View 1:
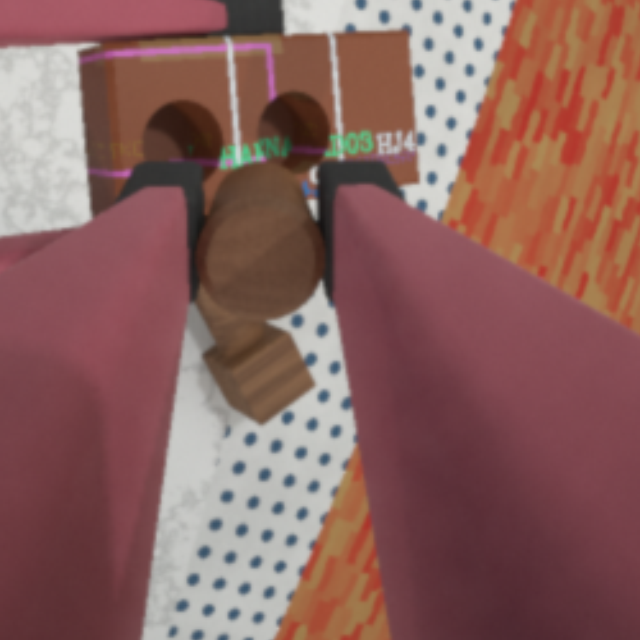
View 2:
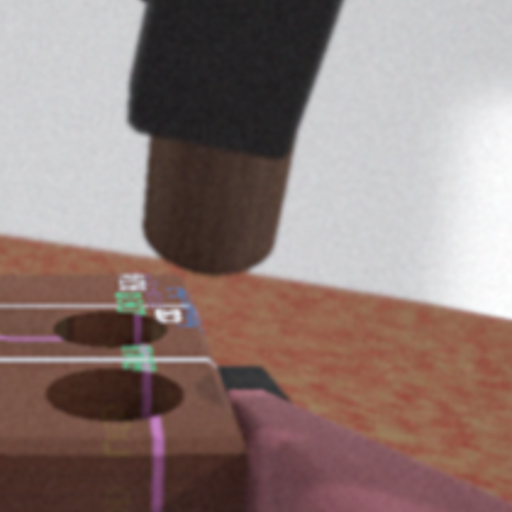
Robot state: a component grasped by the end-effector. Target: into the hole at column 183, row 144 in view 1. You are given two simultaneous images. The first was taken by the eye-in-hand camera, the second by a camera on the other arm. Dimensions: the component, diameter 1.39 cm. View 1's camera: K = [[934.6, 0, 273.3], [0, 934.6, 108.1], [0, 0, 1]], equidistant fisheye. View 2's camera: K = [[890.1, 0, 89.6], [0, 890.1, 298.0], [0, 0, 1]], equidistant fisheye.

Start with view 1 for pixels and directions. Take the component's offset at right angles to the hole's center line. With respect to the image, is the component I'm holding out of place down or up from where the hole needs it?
down
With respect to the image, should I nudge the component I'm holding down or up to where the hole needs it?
up
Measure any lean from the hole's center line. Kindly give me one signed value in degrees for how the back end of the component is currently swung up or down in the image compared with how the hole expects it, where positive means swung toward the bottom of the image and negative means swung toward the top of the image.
+7°
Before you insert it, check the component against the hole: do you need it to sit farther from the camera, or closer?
Closer
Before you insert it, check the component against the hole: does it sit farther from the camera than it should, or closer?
Farther
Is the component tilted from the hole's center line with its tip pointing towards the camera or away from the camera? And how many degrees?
27° away
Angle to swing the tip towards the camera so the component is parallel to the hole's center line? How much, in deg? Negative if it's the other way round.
27
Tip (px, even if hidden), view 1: (260, 206)
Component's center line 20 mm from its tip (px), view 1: (260, 229)
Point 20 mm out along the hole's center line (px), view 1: (238, 146)
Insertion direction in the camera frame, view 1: [-0.47, 0.02, 0.88]
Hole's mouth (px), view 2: (114, 392)
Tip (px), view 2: (208, 238)
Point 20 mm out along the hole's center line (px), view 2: (116, 198)
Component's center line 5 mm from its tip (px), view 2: (213, 199)
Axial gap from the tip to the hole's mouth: 14.9 mm
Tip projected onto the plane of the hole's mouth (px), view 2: (202, 373)
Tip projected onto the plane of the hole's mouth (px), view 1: (217, 200)
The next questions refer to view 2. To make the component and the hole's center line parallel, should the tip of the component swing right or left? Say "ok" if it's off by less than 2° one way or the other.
Right
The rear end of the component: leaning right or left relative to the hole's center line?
Right
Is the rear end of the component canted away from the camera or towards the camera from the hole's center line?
Towards
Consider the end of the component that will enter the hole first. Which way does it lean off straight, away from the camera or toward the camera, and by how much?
Away from the camera, 27°
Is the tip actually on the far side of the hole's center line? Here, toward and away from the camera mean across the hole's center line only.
Yes
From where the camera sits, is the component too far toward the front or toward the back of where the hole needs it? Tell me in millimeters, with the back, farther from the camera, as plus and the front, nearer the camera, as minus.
+6.0 mm
